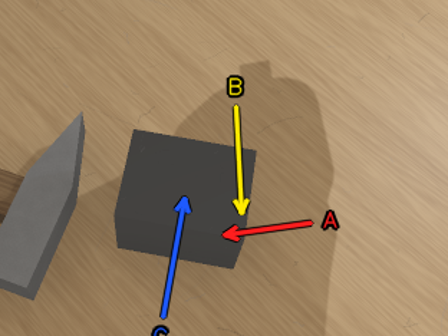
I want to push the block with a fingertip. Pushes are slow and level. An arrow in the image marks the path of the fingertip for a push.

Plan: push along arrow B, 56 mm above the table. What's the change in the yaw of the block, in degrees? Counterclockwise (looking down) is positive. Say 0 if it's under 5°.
-44

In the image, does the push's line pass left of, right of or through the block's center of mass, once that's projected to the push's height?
Right of it

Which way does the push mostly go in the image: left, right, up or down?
down

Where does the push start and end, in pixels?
From (236, 107) to (241, 212)
